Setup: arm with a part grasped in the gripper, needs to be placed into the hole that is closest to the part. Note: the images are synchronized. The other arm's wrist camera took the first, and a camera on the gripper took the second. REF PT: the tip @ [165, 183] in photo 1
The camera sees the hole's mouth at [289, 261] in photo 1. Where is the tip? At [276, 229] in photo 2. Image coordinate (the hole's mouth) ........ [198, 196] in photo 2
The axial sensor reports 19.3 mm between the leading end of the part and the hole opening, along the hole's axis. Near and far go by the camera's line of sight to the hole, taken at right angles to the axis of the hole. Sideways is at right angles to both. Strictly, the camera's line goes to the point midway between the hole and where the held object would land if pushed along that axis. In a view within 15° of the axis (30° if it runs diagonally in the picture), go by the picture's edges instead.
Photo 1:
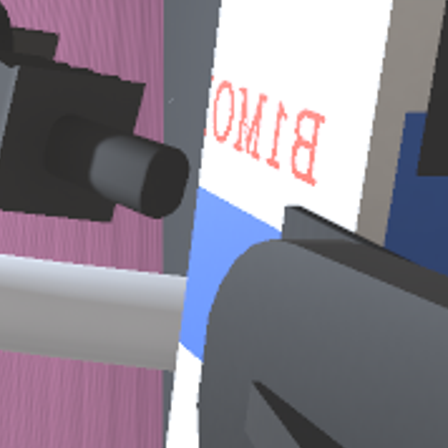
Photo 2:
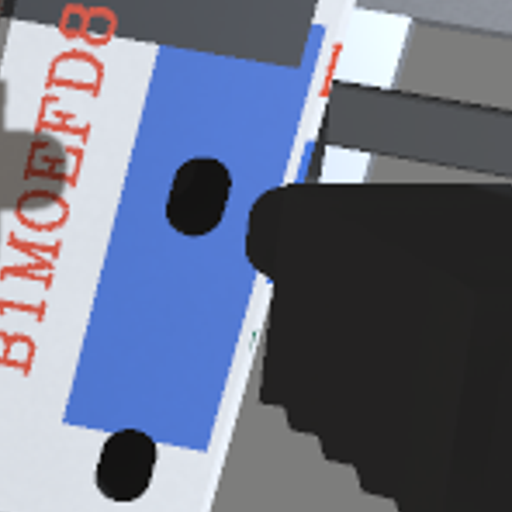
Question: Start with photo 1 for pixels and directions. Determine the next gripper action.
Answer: Swing the part's back end 6° up in the image and 10° away from the camera, pivoting on its tip. Turn it 9° clockwise, as seen from its back end. Move the part 3 mm away from the camera. Then push it straight in.
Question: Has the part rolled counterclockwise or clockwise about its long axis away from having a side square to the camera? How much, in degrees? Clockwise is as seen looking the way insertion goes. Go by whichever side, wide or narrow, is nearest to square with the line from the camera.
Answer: Clockwise, 12°
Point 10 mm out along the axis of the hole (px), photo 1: [233, 228]
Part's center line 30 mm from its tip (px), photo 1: [9, 124]
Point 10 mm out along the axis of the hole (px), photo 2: [217, 220]
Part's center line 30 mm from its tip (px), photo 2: [477, 352]
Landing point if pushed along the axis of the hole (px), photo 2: [232, 182]
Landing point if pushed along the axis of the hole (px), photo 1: [261, 240]
